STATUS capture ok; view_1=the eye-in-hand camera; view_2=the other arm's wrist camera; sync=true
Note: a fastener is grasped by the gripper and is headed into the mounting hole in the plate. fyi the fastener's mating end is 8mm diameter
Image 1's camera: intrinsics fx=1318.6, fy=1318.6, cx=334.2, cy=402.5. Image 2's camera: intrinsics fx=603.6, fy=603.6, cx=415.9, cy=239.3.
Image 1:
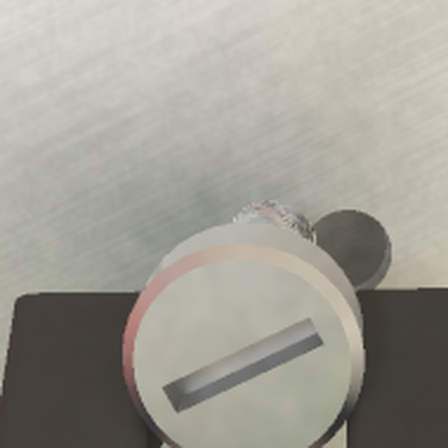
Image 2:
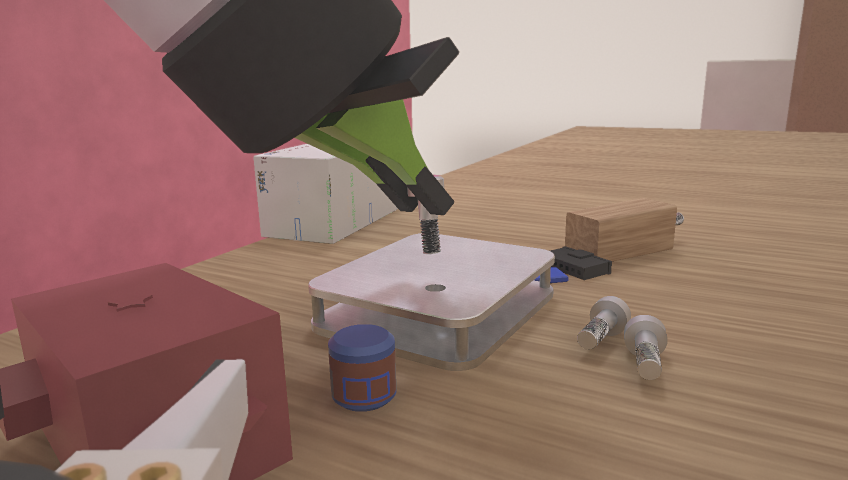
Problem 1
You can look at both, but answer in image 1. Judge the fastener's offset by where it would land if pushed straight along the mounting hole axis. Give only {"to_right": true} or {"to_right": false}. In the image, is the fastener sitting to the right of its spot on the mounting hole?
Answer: {"to_right": false}
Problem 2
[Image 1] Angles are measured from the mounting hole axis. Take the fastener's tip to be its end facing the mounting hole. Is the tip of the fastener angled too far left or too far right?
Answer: Too far right
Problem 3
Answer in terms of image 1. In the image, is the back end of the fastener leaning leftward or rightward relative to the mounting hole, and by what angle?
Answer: Leftward, 7°
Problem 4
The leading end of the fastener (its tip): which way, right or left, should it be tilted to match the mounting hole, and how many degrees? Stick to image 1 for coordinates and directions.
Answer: Left, 7°
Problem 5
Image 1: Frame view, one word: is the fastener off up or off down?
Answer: up
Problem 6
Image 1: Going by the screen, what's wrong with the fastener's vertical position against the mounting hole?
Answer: It's high
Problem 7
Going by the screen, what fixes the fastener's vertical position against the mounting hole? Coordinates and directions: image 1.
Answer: Bring it lower
